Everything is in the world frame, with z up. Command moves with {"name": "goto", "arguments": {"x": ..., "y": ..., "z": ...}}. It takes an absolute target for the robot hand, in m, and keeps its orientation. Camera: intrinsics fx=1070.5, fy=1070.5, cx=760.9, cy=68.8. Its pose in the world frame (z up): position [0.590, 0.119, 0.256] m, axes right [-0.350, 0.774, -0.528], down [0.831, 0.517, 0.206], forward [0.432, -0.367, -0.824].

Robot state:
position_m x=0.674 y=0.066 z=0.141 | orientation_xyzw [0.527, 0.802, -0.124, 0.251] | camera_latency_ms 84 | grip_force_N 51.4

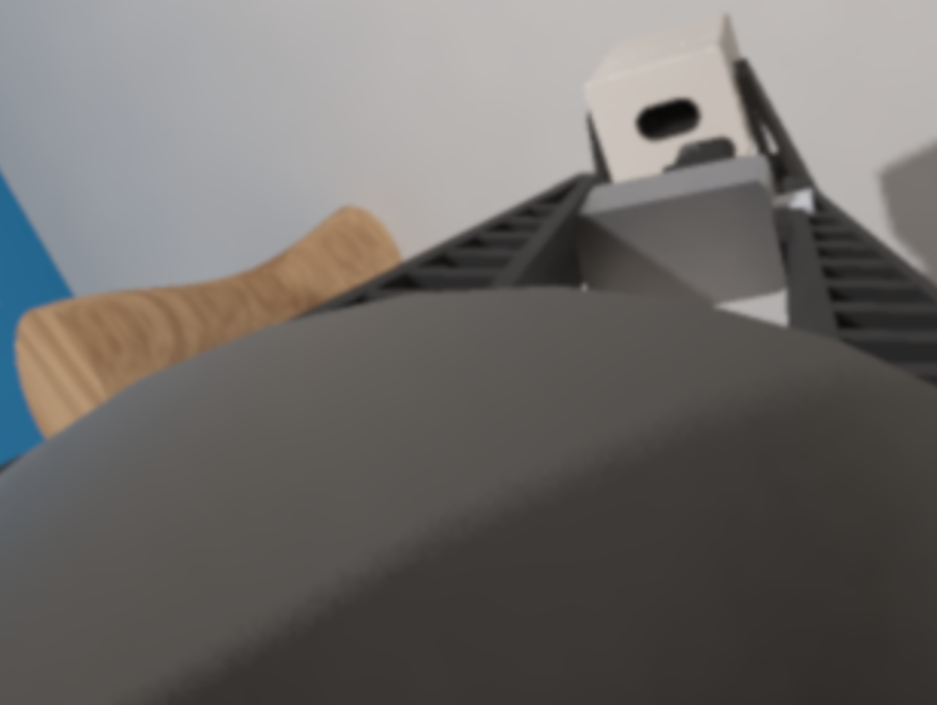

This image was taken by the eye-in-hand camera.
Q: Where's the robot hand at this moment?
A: x=0.674 y=0.066 z=0.141
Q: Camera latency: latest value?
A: 84 ms
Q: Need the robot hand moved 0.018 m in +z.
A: {"name": "goto", "arguments": {"x": 0.674, "y": 0.066, "z": 0.159}}
